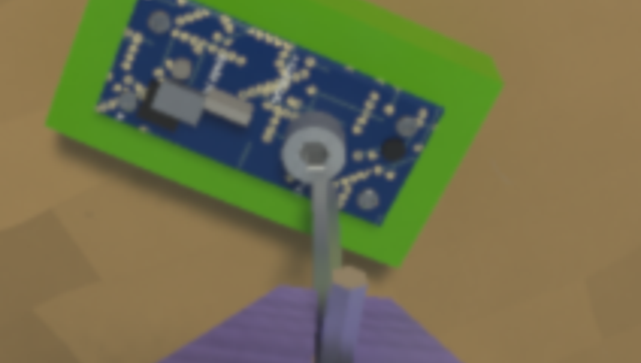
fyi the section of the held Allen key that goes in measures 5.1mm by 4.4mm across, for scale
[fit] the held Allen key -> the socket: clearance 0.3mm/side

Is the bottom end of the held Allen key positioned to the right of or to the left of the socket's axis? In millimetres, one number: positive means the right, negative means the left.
2

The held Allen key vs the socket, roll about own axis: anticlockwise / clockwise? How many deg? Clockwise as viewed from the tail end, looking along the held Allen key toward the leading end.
Can't tell exactly from this view: probably between 6° anticlockwise and 35° anticlockwise. I'd look again from closer, or from another side.

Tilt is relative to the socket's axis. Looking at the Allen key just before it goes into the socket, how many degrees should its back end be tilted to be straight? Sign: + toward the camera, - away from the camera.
+2°

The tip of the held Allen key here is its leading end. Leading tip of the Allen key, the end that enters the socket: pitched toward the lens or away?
Toward the lens

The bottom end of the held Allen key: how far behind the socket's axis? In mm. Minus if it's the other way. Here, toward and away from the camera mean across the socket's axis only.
6

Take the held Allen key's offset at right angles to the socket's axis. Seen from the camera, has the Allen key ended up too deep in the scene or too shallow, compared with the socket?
Too deep

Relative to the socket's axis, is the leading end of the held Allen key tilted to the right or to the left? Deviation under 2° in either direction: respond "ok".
ok
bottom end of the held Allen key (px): [324, 189]
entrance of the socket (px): [313, 155]
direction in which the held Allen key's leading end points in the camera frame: [-0.02, -0.39, 0.92]
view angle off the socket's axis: 27°
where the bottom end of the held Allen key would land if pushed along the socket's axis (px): [324, 185]
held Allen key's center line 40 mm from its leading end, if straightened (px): [322, 320]
